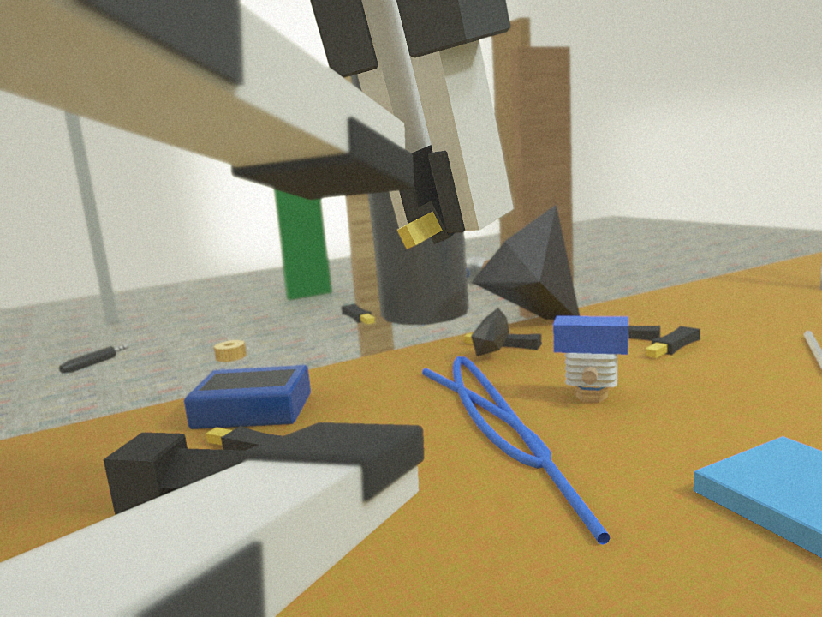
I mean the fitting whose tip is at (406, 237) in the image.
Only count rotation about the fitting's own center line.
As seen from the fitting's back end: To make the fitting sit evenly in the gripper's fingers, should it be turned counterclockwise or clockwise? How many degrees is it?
Counterclockwise, 18°
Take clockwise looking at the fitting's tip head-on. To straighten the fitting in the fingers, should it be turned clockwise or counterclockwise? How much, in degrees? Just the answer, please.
Clockwise, 18°
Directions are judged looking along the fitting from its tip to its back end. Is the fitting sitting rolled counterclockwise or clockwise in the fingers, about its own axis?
Counterclockwise
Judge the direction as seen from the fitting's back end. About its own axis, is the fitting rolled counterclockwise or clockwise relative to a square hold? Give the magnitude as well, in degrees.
Clockwise, 18°
